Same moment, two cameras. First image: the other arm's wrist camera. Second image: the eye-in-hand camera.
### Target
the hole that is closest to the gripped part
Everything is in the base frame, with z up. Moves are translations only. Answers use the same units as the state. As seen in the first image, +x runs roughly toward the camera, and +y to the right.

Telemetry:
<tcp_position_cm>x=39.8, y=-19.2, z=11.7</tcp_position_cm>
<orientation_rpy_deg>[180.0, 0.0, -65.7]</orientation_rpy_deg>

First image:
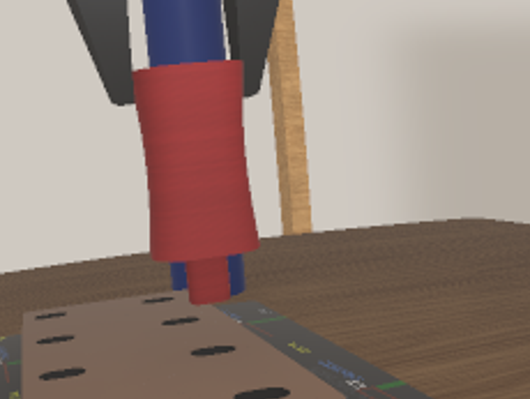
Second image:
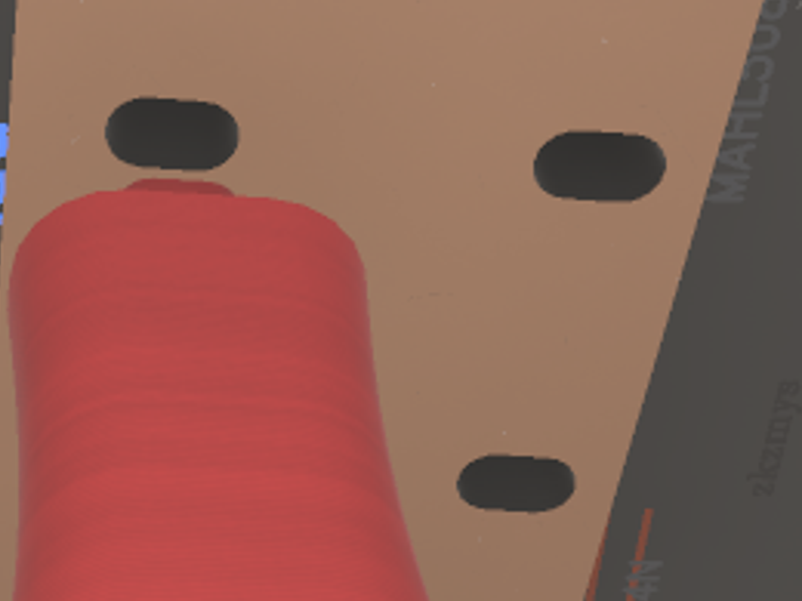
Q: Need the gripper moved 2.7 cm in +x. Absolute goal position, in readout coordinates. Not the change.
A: x=42.5, y=-19.2, z=11.7

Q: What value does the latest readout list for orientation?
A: [180.0, 0.0, -65.7]
